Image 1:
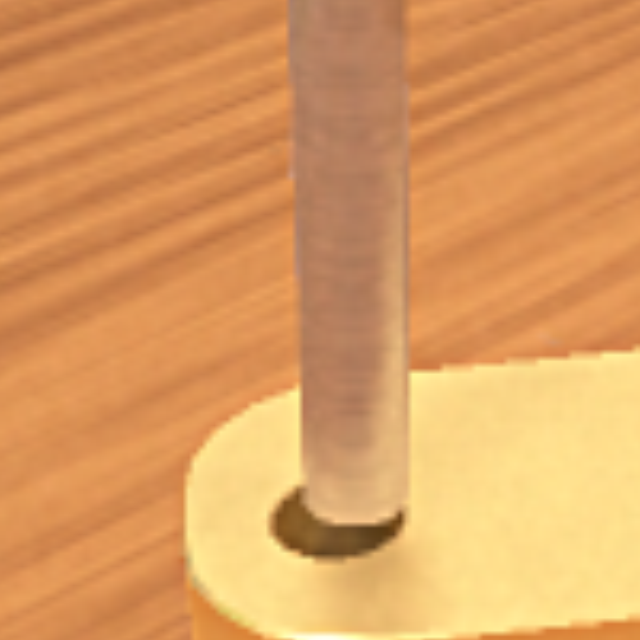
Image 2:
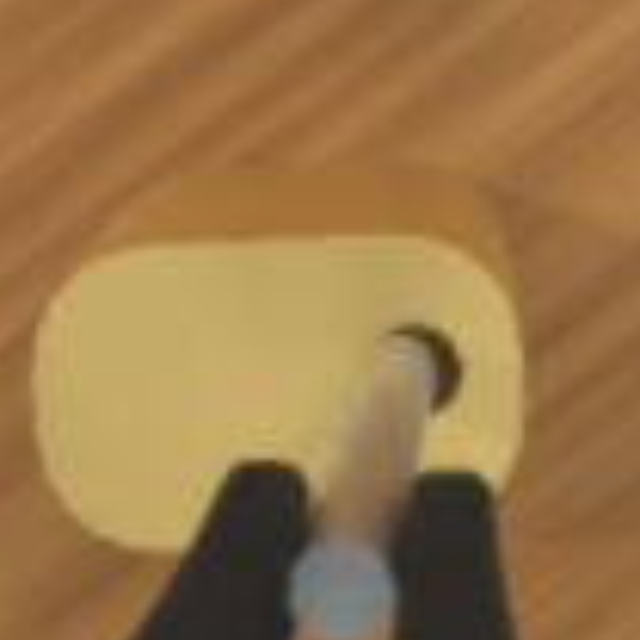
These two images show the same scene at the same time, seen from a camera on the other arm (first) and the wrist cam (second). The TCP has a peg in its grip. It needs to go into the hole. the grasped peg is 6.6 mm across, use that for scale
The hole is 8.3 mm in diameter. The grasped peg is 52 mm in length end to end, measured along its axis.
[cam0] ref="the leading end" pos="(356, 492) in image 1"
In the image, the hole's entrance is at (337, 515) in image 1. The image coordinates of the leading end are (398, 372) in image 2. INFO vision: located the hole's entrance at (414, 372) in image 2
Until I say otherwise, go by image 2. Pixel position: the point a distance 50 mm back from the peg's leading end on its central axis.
(343, 582)
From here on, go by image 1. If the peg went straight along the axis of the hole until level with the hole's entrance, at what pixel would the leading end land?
(358, 520)
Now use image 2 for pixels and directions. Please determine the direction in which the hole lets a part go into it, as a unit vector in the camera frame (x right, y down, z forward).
[-0.05, -0.14, 0.99]
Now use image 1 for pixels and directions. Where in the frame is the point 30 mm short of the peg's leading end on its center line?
(348, 64)
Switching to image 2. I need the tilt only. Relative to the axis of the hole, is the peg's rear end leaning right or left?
Left
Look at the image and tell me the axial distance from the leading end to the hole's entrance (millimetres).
2.2 mm
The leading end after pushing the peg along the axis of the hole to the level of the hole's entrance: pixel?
(399, 365)
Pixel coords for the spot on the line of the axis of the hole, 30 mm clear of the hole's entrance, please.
(409, 488)
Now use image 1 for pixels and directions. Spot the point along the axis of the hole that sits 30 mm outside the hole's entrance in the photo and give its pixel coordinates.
(300, 90)
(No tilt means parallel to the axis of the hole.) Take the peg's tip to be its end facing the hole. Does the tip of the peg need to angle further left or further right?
Further right
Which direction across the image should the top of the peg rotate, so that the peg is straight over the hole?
Left
